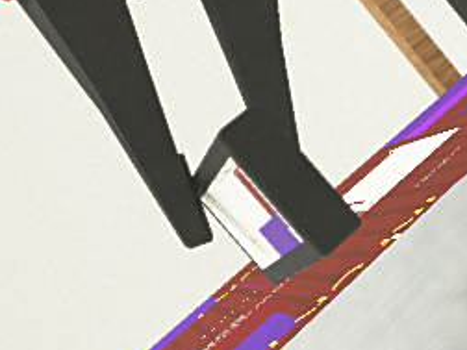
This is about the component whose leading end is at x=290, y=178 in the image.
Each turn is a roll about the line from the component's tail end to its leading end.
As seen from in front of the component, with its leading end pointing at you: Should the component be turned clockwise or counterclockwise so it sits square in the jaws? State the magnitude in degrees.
Clockwise, 22°
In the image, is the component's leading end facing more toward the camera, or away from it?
Toward
